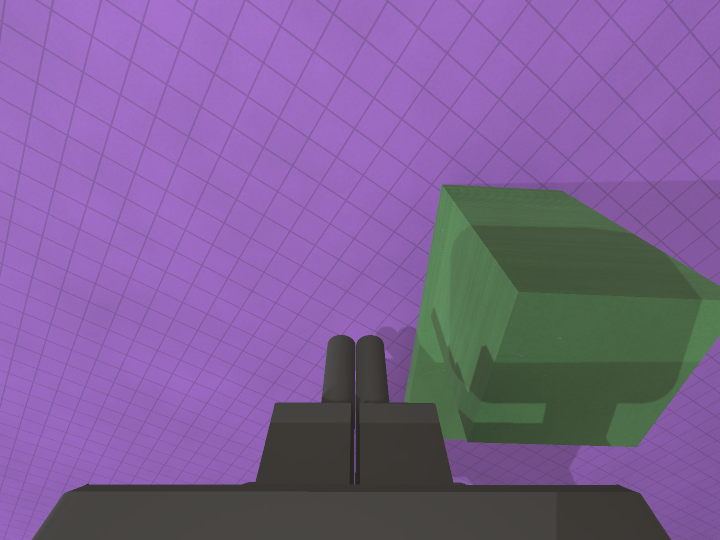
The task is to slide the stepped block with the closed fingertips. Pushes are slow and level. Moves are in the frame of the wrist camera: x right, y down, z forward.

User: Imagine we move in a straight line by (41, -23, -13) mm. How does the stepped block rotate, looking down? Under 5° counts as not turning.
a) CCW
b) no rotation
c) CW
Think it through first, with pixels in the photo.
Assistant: The push goes from (355, 346) to (492, 279).
In the photo, it goes mostly right.
The center of mass is at (504, 316). Projected to the push's height, it's at (512, 330).
The push's line passes above the center of mass.
Pushing right, above the center of mass, turns it clockwise.
Answer: c

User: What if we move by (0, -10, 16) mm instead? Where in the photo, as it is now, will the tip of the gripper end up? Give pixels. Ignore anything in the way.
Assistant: (356, 311)

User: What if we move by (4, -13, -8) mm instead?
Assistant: (369, 309)

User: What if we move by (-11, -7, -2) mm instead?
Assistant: (321, 327)

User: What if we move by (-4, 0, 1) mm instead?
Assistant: (343, 345)

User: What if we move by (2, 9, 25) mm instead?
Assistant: (362, 355)
